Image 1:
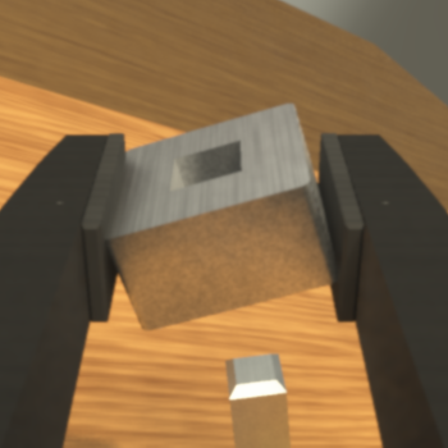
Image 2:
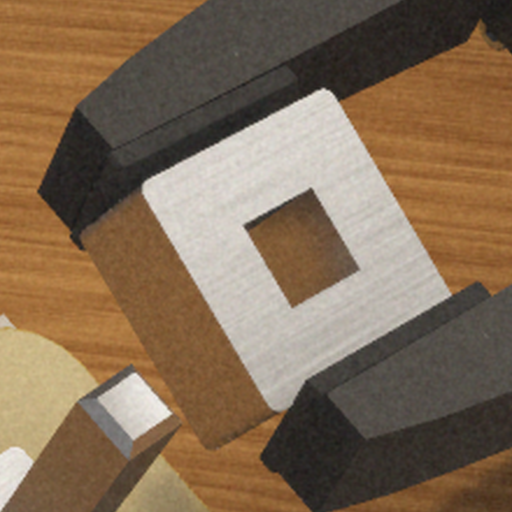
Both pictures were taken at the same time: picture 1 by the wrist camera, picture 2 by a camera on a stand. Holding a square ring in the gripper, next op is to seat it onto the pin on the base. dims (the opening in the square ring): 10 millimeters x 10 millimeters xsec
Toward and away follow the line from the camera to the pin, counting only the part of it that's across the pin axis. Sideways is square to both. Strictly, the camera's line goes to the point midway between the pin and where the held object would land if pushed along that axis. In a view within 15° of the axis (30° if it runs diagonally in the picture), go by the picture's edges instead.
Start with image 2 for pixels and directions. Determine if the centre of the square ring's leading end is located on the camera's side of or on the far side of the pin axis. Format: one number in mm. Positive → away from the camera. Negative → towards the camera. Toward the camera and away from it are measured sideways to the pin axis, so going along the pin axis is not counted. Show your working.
Image 2: leading end at (234, 293), pin at (134, 406)
Image 1: leading end at (238, 253), pin at (254, 369)
Let g be the gap along the axis, d the offset away from image 2's camera, and s the offset to the right in image 2
s ≈ 1.6 mm
In image 2 it looks 16.1 mm out along the axis: 0.58 g + 0.81 d = 16.1
In image 1 it looks 16.4 mm out along the axis: 0.75 g - 0.63 d - 0.21 s = 16.4
Solving: g = 24.4 mm, d = 2.4 mm
Answer: 2.4

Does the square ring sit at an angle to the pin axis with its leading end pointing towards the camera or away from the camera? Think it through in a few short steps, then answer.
Leading end at (234, 293)
10 mm back along its center line: (278, 263)
If it were straight, that would be at (269, 245)
The difference has a component of 7.0 px towards the camera
At about 7.43 px/mm, that's 7.0 / 7.43 = 0.9 mm
Its back end leans asin(0.9 / 10) = 5° that way, so its leading end points away from the camera
Answer: away

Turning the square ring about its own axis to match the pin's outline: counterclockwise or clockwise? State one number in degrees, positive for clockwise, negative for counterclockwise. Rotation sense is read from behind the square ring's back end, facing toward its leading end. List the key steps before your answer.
Across its leading end, its midline runs from (169, 183) to (298, 401)
Matched to the pin, that would run from (162, 188) to (305, 397)
So it's rolled about 4° clockwise
Answer: -4

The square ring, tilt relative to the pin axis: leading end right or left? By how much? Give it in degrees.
11° left
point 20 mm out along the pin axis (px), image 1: (244, 266)
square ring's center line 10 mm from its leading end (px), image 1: (217, 195)
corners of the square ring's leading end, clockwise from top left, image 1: (157, 229), (318, 185), (341, 283), (141, 334)
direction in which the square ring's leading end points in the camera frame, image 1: [0.30, 0.87, 0.39]
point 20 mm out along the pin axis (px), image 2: (197, 319)
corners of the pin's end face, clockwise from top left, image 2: (96, 398), (135, 372), (171, 413), (133, 440)
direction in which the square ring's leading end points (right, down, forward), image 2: [-0.46, 0.24, 0.85]
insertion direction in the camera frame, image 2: [-0.36, 0.43, 0.83]
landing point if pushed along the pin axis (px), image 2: (155, 400)
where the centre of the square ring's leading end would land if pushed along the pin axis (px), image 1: (250, 381)

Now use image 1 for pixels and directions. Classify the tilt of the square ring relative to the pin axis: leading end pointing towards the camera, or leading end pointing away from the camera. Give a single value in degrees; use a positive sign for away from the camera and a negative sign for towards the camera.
-2

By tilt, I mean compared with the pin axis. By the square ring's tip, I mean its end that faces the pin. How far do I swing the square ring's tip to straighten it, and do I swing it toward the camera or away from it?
2°, away from the camera
